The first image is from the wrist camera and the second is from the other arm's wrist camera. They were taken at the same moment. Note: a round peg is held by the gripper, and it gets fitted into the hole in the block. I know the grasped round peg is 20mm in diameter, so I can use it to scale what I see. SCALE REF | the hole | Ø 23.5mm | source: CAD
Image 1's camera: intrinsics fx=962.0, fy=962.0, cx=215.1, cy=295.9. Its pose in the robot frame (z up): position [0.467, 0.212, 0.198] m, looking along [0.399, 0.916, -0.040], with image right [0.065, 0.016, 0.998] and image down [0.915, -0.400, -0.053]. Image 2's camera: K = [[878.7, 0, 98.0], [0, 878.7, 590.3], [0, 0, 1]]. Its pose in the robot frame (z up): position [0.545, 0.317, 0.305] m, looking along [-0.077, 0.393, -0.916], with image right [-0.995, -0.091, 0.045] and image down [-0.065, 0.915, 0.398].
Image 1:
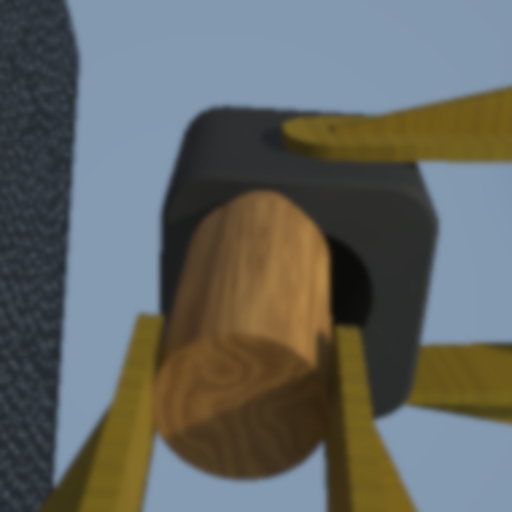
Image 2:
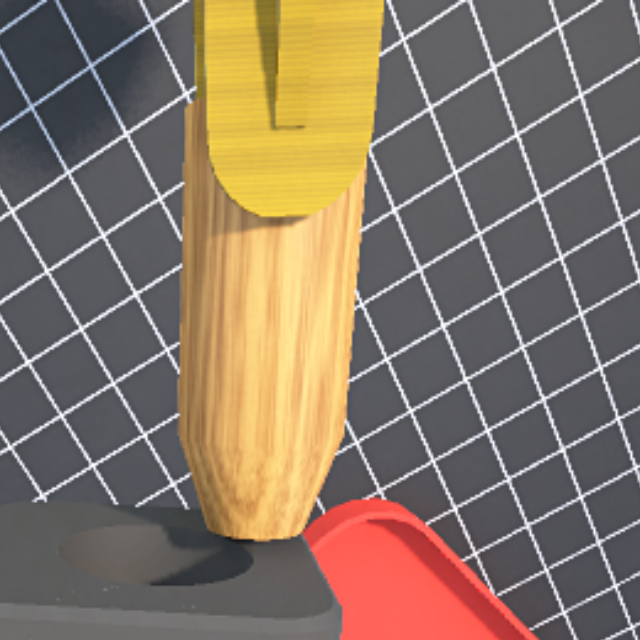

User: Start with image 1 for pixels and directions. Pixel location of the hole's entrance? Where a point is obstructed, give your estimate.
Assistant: (299, 297)
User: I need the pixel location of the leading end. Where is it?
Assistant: (262, 227)
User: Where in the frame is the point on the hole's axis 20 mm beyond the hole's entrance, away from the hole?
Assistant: (302, 361)
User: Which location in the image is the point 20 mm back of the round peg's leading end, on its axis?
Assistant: (254, 290)
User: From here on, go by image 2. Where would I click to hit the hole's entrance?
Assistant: (155, 552)
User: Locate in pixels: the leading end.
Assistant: (254, 527)
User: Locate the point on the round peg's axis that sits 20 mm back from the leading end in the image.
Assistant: (263, 365)
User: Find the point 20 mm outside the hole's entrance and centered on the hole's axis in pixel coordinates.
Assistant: (165, 384)
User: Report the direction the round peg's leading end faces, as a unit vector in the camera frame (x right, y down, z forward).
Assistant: [0.01, 0.95, 0.32]
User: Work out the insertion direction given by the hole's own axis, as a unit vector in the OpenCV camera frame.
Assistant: [-0.04, 0.94, 0.35]
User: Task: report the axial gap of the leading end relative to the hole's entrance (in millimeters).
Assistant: 2 mm
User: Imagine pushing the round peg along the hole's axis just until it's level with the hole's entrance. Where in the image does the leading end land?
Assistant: (253, 541)
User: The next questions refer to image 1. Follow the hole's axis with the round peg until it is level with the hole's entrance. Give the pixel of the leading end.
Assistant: (262, 222)
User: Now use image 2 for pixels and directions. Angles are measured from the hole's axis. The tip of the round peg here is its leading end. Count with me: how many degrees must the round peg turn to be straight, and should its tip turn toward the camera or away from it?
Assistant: 2 degrees, away from the camera.
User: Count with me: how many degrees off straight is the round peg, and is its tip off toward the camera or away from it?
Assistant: 2 degrees, toward the camera.
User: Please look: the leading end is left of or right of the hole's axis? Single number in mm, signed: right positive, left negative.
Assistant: 12
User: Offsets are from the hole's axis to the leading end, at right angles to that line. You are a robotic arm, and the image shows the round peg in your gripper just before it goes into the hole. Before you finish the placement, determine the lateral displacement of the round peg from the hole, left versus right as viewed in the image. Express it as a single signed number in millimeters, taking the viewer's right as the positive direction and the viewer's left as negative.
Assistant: +12 mm
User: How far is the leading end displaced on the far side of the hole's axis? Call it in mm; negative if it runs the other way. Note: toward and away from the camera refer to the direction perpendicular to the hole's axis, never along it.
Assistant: 8
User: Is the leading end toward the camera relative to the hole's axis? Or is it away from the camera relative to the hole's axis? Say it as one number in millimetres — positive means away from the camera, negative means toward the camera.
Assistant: 8
